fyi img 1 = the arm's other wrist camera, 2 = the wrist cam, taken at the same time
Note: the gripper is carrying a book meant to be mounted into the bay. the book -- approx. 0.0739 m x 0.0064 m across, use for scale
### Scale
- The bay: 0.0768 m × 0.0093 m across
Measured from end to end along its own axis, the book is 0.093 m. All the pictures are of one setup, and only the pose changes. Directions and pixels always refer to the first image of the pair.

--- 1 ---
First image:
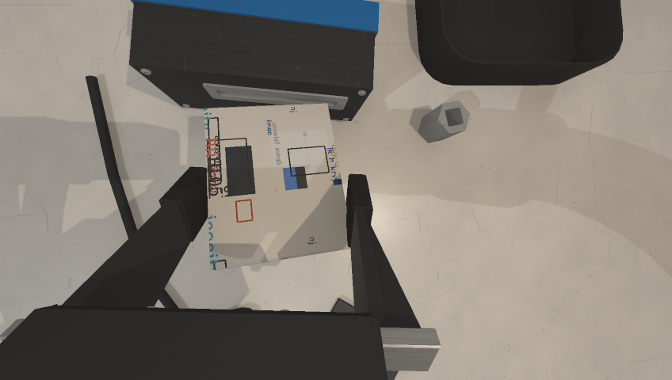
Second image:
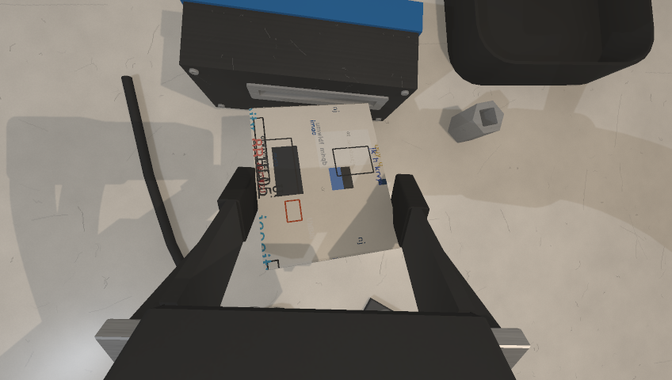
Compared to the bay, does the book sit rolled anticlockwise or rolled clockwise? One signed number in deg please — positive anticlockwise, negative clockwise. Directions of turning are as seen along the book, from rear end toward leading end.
-3
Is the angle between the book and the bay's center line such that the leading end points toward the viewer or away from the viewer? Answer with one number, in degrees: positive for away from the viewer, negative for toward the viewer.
16
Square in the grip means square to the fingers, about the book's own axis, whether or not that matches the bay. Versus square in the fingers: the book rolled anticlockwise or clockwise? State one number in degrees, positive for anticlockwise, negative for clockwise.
-7
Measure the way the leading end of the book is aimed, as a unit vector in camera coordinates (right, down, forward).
[-0.17, -0.95, 0.28]

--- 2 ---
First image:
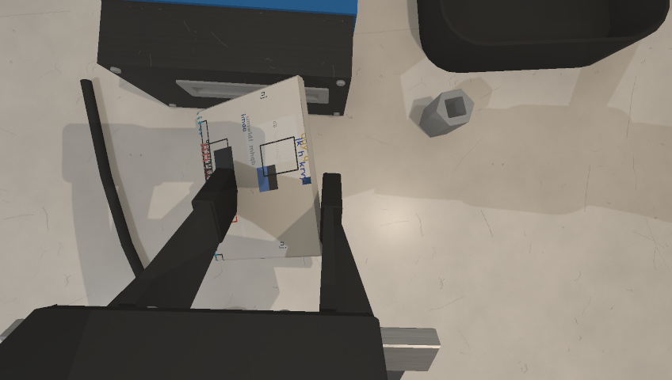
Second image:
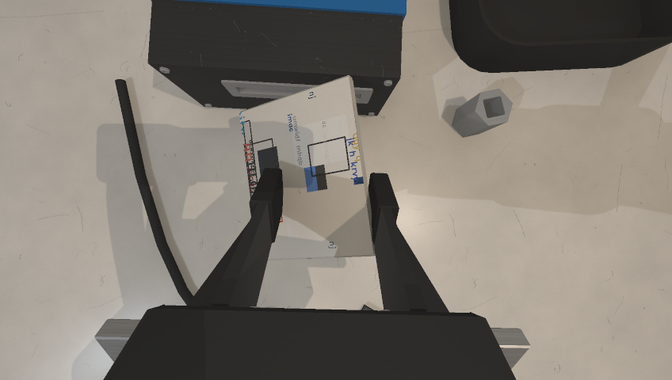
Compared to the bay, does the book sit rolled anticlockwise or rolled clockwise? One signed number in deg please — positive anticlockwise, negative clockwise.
27
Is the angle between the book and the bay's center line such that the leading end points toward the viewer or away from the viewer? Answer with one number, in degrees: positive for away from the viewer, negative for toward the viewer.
3
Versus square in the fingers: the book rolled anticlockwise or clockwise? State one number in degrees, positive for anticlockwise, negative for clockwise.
27
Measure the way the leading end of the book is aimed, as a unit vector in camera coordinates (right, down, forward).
[-0.13, -0.99, 0.04]

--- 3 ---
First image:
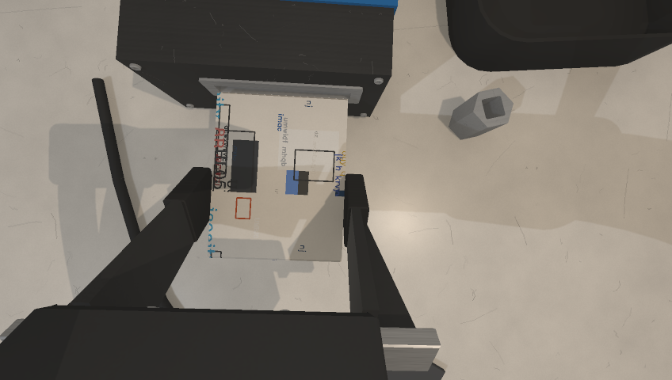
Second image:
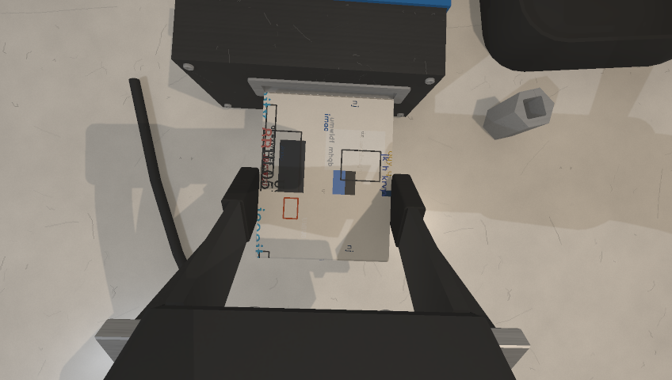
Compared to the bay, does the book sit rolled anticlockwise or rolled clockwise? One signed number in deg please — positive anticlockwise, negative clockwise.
0
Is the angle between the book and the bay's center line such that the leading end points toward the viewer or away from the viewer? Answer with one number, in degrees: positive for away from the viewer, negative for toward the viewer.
0
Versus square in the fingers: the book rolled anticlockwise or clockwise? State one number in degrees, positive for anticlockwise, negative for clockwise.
0
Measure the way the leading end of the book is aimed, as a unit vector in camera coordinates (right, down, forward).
[0.04, -1.00, 0.04]

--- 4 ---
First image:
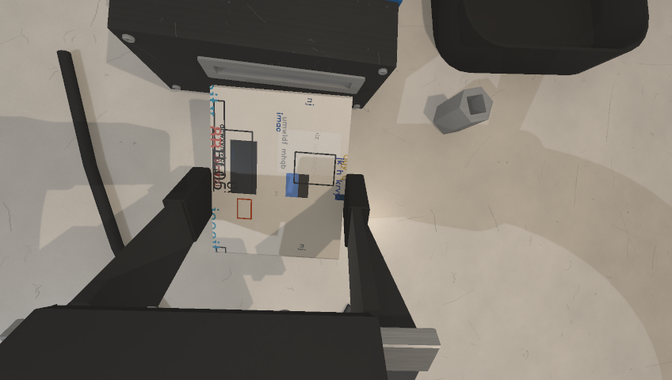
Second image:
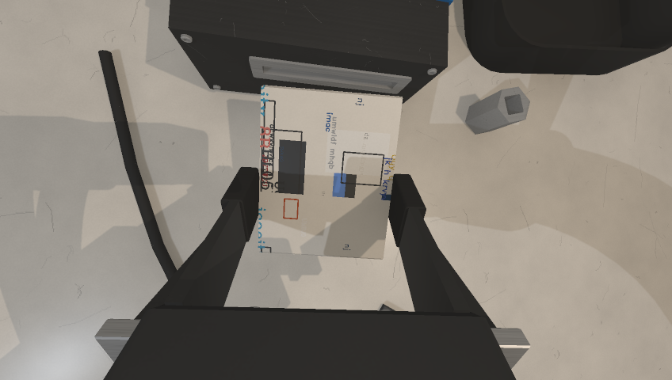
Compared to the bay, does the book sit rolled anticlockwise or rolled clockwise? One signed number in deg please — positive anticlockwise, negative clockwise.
8
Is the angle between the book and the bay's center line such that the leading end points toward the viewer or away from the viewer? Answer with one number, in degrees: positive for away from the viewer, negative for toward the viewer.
-15
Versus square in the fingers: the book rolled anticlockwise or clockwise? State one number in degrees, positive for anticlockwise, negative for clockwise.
0
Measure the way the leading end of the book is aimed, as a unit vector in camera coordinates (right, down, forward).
[0.08, -0.98, -0.21]

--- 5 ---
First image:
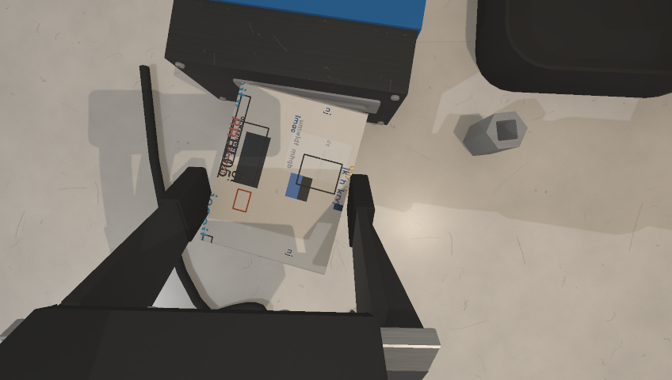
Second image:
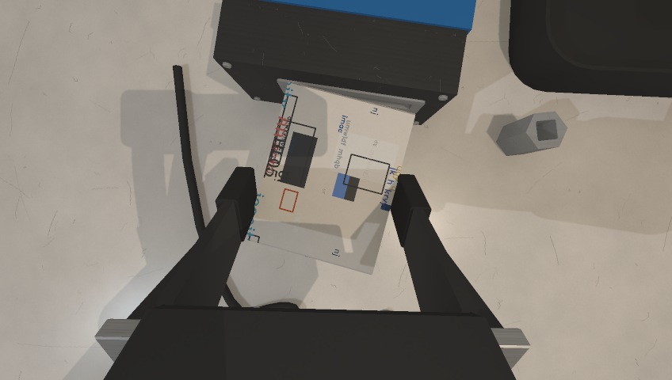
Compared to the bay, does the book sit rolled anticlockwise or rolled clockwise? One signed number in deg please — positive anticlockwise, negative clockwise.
1
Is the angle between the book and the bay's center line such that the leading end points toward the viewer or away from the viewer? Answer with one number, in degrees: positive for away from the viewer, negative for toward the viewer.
-1
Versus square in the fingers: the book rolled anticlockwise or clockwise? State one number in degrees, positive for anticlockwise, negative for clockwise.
4
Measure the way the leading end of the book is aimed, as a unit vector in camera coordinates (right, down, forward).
[0.26, -0.97, 0.00]

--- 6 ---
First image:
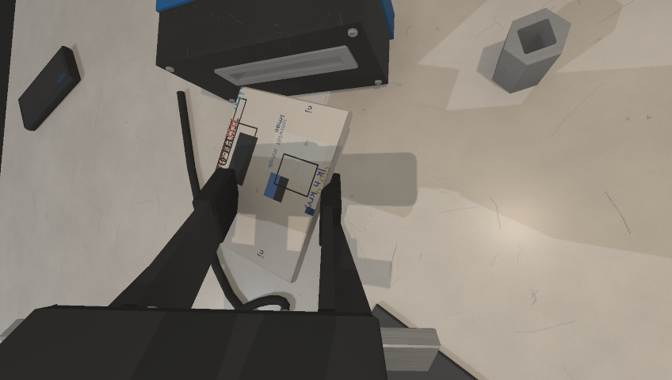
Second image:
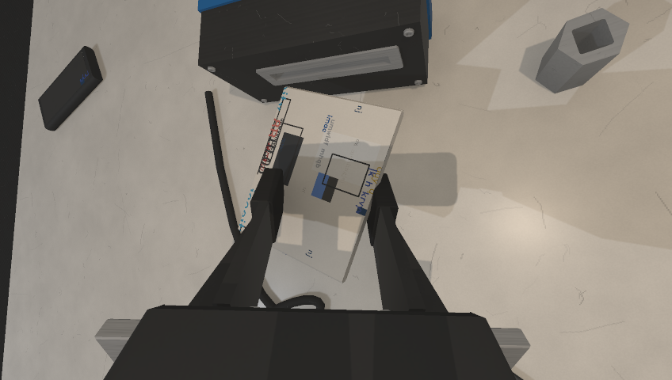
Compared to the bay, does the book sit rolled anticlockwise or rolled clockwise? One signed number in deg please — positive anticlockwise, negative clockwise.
2
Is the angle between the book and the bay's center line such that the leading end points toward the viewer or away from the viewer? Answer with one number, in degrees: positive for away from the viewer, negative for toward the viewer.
-8
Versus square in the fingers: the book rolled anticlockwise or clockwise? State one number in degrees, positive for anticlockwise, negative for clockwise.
26
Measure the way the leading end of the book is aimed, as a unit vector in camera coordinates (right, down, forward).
[0.32, -0.95, -0.04]
